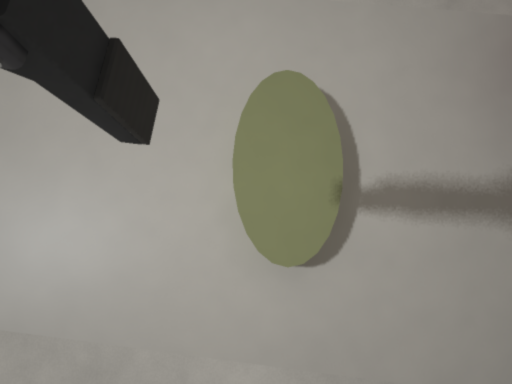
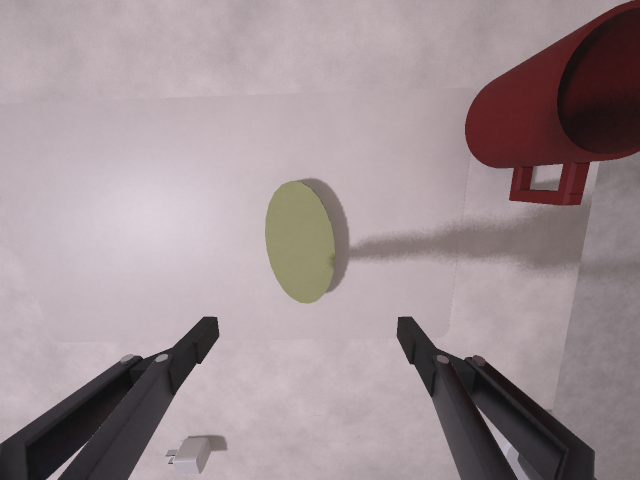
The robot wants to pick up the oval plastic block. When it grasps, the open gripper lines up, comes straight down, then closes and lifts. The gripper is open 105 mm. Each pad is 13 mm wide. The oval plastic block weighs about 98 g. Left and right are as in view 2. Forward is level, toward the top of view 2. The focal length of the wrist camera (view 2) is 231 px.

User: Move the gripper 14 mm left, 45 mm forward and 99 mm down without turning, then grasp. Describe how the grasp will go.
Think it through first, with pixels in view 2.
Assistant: Open fingertips: (244, 222) and (353, 221)
Their height above the table: 7 mm
Way in: clear.
The fingers overlap it by 11 mm from their tips.
Width at the pads: 61 mm
Once gripped, the pads press on it about 10° from head-on.
Weight: about 98 g
Center of mass: (301, 243), 21 mm horizontally from the middle of where it's gripped
The pads can hold that.
Answer: It's held firmly, and lifts cleanly.

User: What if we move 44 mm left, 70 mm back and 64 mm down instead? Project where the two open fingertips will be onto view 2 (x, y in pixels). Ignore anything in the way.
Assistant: (210, 350) and (322, 350)

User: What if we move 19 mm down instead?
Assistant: (231, 308) and (388, 308)

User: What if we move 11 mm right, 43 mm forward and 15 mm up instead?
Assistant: (217, 266) and (436, 266)

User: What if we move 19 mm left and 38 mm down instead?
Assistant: (215, 295) and (355, 295)
